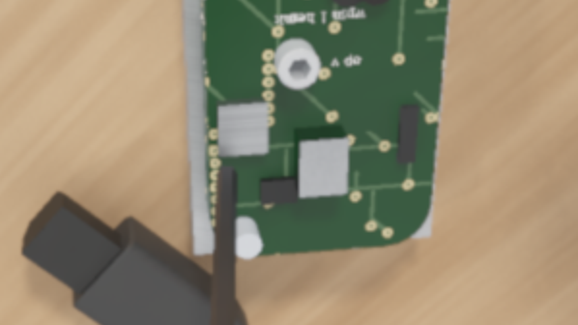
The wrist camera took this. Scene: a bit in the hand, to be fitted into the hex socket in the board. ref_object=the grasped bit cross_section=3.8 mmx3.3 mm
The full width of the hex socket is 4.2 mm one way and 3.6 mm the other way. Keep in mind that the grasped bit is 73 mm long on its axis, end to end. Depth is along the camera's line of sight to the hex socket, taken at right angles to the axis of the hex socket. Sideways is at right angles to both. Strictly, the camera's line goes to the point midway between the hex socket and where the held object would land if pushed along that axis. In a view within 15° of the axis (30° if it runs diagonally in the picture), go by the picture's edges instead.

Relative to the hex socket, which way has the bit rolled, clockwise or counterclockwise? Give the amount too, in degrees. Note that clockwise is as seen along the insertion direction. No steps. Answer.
1° clockwise

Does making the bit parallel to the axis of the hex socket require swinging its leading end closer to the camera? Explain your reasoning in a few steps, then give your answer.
Leading end at (227, 172)
30 mm back along its center line: (223, 283)
If it were straight, that would be at (249, 253)
The difference has a component of 21.8 px farther from the camera
At about 5.52 px/mm, that's 21.8 / 5.52 = 3.9 mm
Its rear end leans asin(3.9 / 30) = 7° that way, so its leading end points closer to the camera
=> No

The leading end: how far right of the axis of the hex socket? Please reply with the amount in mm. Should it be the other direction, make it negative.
-18.0

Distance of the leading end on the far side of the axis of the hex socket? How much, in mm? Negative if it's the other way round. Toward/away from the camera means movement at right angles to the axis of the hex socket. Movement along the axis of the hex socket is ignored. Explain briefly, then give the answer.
Leading end at (227, 172), hex socket at (299, 69)
Gap along the axis ≈ 0.5 mm
Pushed straight in, it lands at (226, 171)
Its miss has a component of 67.4 px farther from the camera
Scale that way ≈ 5.27 px/mm
Offset = 67.4 / 5.27 = 12.8 mm
=> +12.8

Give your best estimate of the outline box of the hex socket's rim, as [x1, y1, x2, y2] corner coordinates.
[288, 59, 311, 80]

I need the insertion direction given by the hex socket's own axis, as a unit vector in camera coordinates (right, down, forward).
[-0.03, -0.51, 0.86]
